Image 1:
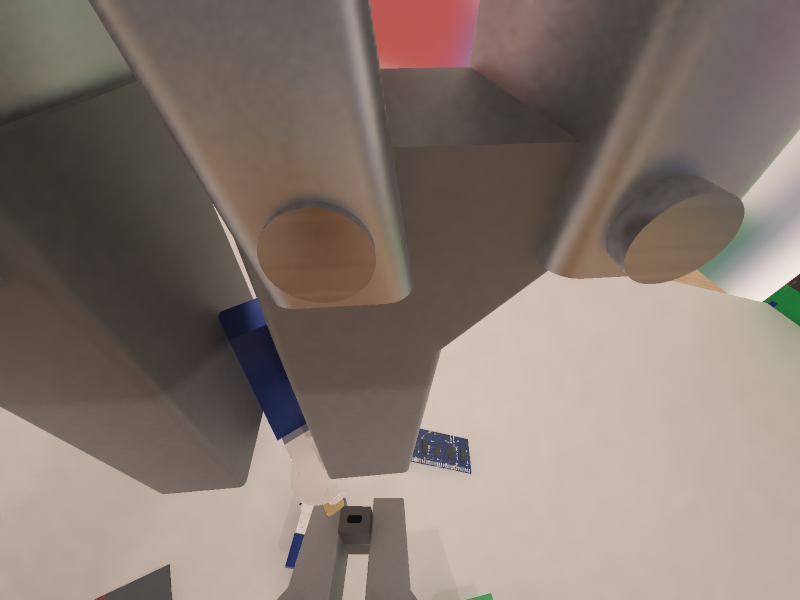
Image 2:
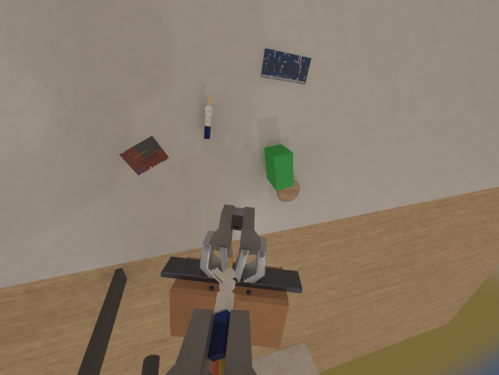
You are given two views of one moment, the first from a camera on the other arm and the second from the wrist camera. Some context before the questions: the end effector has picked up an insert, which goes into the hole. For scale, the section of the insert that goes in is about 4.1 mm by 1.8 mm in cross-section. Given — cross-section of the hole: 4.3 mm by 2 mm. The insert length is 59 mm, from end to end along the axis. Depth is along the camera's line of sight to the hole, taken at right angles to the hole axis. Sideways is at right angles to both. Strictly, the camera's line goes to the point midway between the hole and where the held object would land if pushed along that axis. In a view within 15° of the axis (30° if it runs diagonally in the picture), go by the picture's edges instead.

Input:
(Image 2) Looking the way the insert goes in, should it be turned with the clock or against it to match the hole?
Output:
With it
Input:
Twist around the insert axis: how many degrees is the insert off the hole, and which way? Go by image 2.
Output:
38°, counterclockwise
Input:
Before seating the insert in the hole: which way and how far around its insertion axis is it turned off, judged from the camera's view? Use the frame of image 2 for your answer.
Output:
counterclockwise 38°
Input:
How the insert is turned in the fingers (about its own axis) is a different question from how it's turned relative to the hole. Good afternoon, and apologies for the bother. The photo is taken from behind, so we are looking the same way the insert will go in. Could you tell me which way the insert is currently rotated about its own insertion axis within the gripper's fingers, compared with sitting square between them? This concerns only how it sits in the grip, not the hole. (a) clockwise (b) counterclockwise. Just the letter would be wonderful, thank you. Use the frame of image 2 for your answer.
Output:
b
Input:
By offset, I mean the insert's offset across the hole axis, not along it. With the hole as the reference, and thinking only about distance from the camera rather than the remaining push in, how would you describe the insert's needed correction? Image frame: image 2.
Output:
Closer to the camera
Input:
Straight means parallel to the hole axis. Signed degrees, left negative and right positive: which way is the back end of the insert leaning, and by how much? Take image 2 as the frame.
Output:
+2°
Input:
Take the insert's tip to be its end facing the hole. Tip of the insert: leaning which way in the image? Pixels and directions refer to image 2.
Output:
Left
